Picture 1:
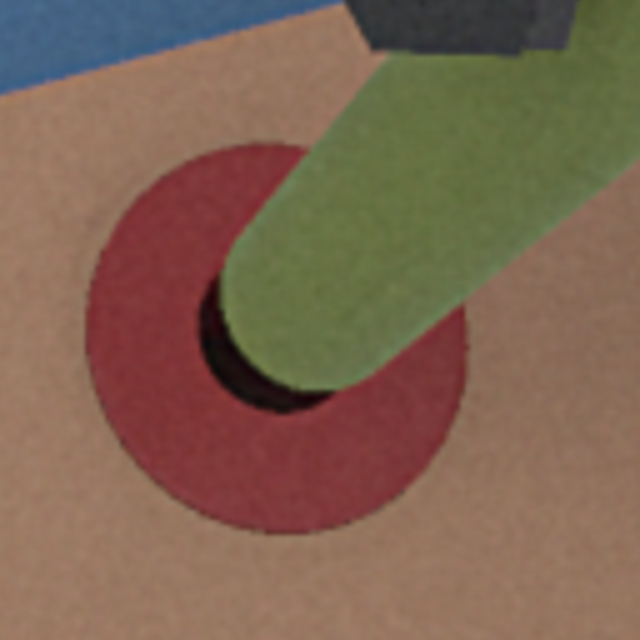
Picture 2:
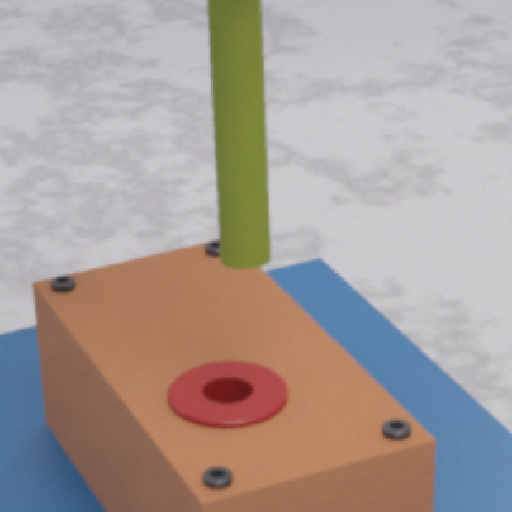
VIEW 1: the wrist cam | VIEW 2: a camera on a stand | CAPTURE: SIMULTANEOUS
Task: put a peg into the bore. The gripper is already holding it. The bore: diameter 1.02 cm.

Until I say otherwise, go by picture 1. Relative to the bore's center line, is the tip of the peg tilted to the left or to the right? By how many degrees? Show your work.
Tip at (312, 296)
30 mm back along its center line: (463, 147)
If it were straight, that would be at (413, 150)
The difference has a component of 51.0 px to the right
At about 23.61 px/mm, that's 51.0 / 23.61 = 2.2 mm
Its top leans asin(2.2 / 30) = 4° that way, so its tip points to the left
So: Left, 4 degrees
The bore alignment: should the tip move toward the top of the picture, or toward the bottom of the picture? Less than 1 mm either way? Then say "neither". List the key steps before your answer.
Tip at (312, 296), bore at (278, 330)
Gap along the axis ≈ 29.9 mm
Pushed straight in, it lands at (245, 395)
Its miss has a component of 65.6 px toward the bottom of the picture
Scale that way ≈ 16.42 px/mm
Offset = 65.6 / 16.42 = 4.0 mm
So: Up
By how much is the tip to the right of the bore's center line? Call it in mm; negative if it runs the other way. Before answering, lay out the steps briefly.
Tip at (312, 296), bore at (278, 330)
Gap along the axis ≈ 29.9 mm
Pushed straight in, it lands at (245, 395)
Its miss has a component of 36.8 px to the left
Scale that way ≈ 15.99 px/mm
Offset = 36.8 / 15.99 = 2.3 mm
So: -2.3
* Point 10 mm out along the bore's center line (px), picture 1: (299, 297)
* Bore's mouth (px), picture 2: (227, 390)
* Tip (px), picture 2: (245, 259)
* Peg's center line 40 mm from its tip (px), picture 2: (236, 52)
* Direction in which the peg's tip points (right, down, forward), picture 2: [0.07, 0.87, 0.48]
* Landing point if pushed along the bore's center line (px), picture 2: (249, 394)
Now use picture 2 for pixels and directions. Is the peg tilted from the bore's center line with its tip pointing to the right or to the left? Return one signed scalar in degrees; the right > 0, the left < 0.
1
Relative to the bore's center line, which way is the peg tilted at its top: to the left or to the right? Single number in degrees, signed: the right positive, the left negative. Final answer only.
-1
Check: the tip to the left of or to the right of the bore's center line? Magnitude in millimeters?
Right, 4.3 mm
